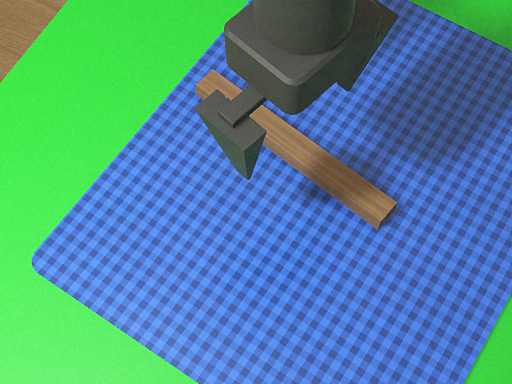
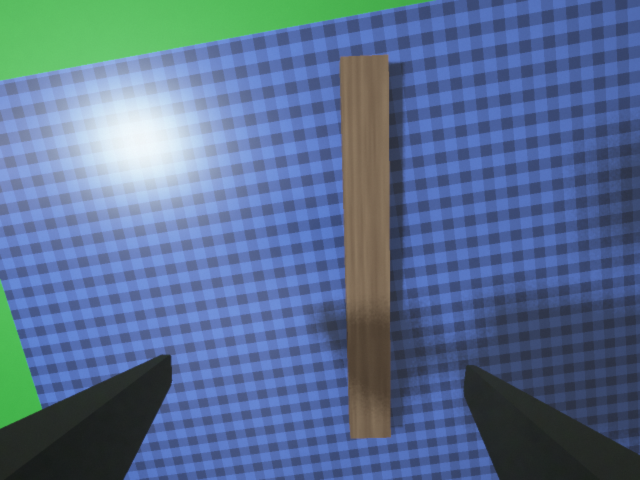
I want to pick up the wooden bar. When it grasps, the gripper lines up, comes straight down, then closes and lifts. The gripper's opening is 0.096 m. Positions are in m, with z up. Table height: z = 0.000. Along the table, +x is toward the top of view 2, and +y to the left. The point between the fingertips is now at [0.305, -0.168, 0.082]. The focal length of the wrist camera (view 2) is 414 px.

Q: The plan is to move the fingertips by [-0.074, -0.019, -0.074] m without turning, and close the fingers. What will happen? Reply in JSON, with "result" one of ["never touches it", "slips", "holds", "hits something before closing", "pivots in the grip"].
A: {"result": "holds"}

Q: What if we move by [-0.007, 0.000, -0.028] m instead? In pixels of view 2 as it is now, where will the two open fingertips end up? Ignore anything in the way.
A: [199, 348] and [440, 357]

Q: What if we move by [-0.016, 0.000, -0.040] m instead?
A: [207, 356] and [431, 364]

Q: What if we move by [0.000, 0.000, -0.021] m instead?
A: [192, 341] and [445, 349]

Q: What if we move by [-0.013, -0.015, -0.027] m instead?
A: [237, 365] and [479, 374]

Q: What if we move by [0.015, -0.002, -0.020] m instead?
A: [195, 303] and [455, 312]

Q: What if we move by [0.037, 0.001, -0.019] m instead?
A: [182, 245] and [451, 254]
